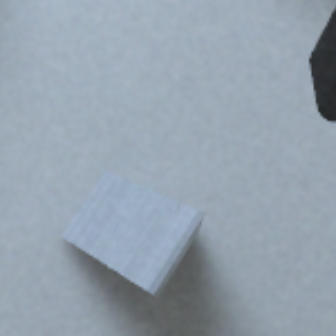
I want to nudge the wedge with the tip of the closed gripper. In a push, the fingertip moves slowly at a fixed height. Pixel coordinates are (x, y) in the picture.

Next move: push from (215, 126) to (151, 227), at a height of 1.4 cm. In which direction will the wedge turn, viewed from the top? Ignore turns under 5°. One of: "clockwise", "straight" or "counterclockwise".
straight
